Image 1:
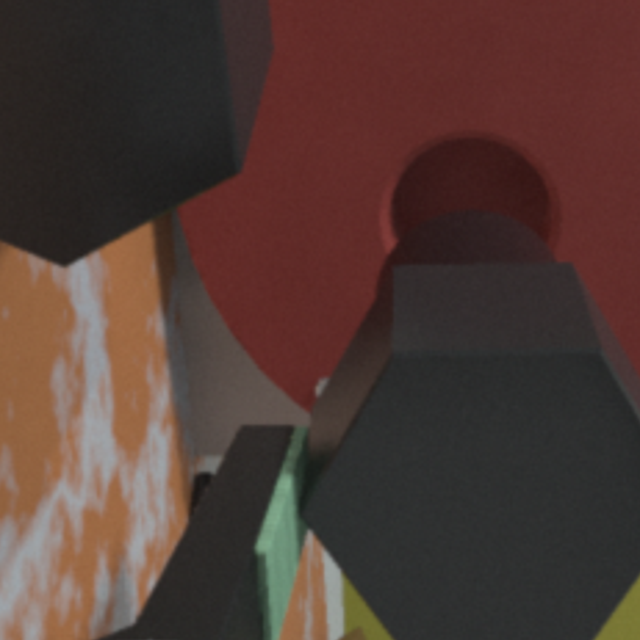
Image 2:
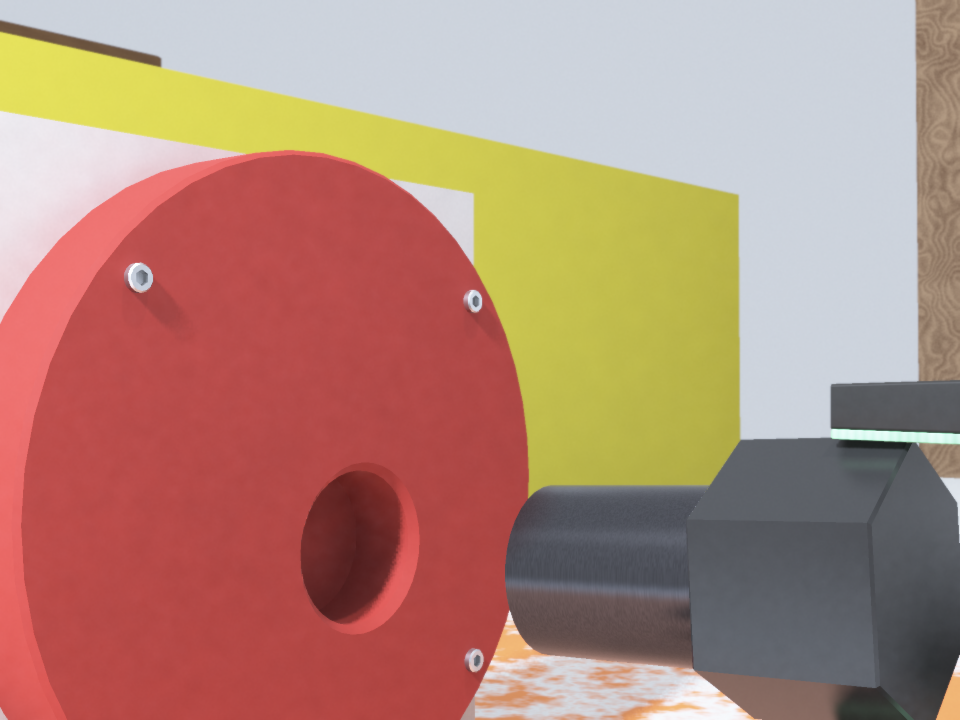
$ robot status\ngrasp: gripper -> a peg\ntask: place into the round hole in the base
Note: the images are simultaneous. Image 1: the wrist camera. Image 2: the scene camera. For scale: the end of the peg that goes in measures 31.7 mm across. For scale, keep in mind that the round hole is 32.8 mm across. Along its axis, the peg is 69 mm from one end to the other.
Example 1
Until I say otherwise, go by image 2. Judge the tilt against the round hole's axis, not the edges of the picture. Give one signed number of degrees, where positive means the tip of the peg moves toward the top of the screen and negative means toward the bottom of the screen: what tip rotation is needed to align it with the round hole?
3

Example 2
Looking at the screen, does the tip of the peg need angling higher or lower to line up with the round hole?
Higher
